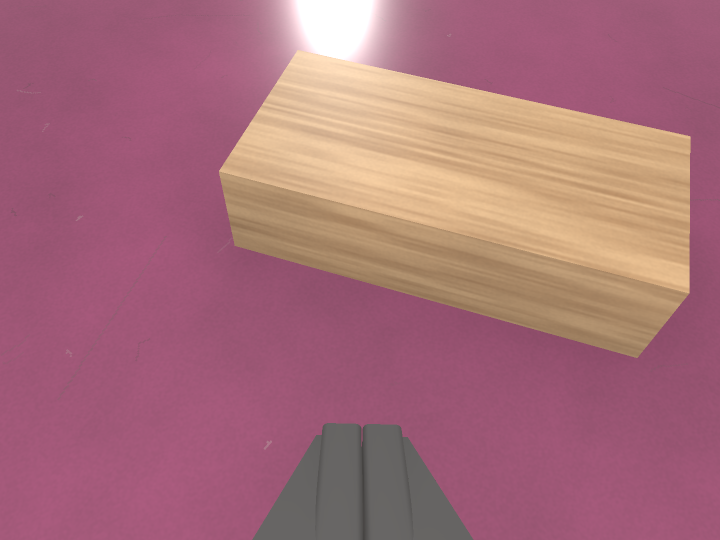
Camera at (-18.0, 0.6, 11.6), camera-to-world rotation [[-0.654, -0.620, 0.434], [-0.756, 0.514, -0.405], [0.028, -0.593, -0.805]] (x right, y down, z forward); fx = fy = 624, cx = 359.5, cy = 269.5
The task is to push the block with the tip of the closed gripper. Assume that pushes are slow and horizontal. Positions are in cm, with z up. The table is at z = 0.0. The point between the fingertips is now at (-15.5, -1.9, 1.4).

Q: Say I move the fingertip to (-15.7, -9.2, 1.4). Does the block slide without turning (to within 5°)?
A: No

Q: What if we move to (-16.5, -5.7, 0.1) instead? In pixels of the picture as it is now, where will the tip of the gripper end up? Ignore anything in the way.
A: (535, 402)
